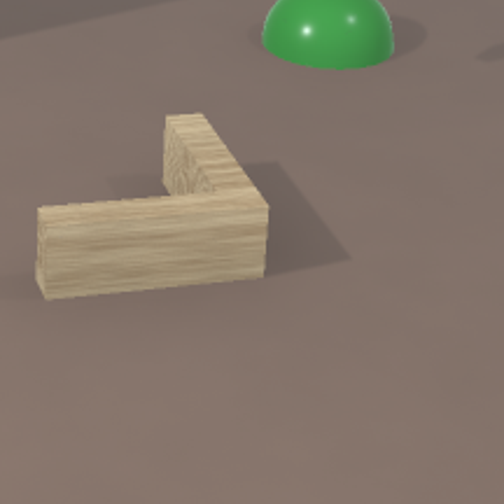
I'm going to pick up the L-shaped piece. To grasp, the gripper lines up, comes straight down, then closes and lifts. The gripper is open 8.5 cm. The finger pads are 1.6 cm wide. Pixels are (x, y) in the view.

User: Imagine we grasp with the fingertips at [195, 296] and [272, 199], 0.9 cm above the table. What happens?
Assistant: It slips out as the fingers close.
